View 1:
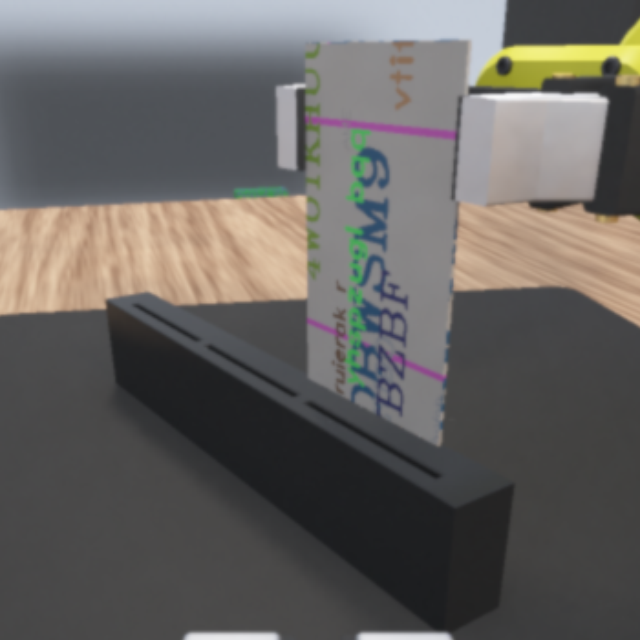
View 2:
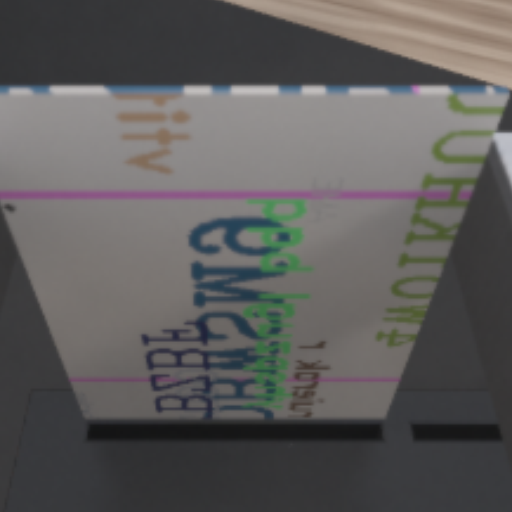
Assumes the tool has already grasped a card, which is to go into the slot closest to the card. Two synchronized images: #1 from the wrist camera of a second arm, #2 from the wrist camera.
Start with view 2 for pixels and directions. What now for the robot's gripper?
It's lined up and straight, so push it straight in.
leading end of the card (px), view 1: (368, 409)
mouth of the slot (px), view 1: (367, 435)
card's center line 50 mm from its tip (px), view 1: (373, 214)
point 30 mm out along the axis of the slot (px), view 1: (370, 327)
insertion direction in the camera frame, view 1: [0.00, 0.89, 0.45]
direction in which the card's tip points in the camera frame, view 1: [0.00, 0.89, 0.45]
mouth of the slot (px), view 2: (234, 431)
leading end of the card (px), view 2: (234, 416)
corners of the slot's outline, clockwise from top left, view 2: (88, 423), (381, 423), (383, 438), (85, 439)
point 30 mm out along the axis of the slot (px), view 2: (234, 363)
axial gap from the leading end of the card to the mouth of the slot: 8 mm
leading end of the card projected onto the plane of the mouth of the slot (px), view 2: (235, 431)
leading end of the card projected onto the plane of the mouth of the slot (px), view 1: (367, 435)
